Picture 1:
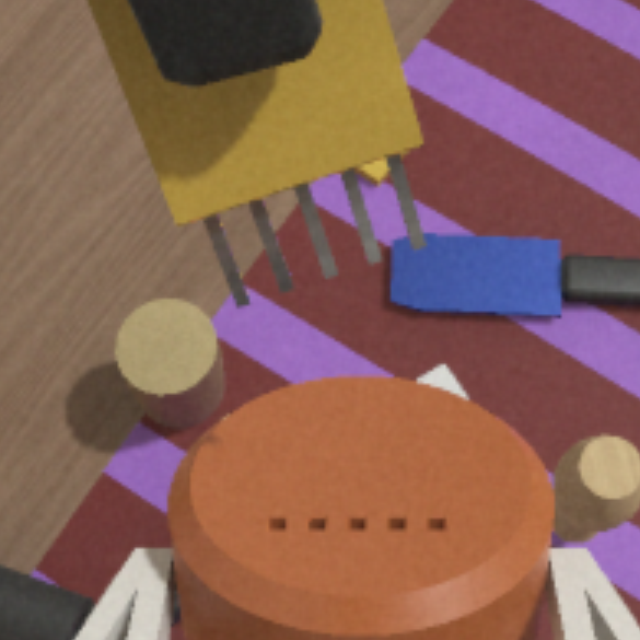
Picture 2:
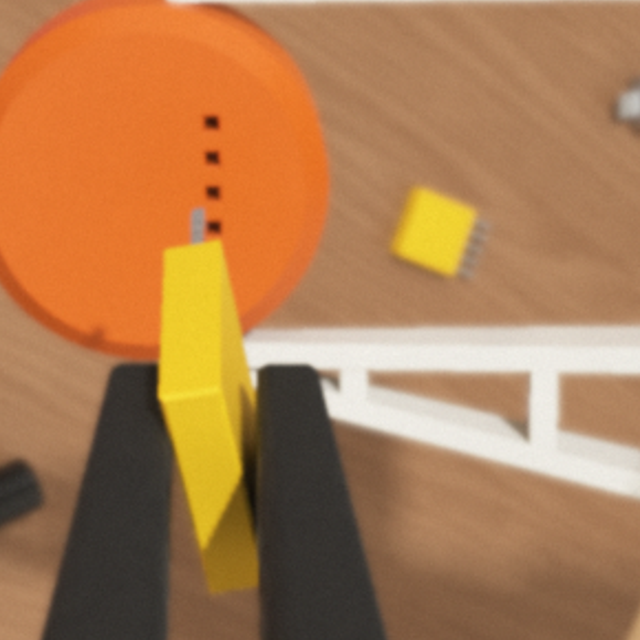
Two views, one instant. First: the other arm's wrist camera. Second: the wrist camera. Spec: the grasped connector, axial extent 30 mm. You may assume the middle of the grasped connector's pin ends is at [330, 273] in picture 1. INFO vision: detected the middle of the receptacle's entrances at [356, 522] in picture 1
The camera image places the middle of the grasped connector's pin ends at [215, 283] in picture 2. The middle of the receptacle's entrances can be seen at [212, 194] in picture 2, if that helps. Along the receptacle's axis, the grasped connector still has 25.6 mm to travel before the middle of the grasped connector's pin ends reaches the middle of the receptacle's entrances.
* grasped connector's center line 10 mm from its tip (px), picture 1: [292, 160]
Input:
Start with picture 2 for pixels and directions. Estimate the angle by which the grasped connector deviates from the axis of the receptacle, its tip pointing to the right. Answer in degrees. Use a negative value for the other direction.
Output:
-1
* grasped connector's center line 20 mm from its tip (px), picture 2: [215, 416]
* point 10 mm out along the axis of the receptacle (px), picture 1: [356, 432]
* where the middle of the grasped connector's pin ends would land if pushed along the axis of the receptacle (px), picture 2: [217, 213]
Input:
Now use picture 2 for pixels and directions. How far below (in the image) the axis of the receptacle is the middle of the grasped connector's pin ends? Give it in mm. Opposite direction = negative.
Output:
2
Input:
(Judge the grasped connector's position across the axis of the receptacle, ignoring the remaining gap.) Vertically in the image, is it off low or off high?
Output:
Low
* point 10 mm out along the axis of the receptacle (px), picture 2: [211, 218]
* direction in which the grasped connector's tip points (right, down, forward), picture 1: [0.27, 0.74, 0.62]
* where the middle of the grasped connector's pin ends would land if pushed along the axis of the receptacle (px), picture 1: [335, 525]
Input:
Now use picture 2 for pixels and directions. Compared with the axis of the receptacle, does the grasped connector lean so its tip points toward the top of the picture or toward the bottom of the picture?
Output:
up
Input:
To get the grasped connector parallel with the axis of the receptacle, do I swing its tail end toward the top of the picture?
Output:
yes
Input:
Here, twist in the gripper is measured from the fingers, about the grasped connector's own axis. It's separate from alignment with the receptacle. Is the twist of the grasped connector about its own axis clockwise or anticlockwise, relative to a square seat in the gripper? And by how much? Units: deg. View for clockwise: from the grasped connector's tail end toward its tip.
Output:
anticlockwise, 11°
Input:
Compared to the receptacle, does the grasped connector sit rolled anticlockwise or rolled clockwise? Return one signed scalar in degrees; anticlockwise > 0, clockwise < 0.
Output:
10
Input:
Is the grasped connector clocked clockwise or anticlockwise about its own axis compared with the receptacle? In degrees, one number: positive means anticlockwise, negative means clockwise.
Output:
10
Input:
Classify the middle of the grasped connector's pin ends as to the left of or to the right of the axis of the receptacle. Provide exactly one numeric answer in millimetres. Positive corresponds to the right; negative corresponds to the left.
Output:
0
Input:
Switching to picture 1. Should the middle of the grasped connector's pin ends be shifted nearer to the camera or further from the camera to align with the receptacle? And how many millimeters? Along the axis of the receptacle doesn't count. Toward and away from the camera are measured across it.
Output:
0 mm
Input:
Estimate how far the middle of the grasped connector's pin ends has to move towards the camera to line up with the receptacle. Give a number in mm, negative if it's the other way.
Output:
0
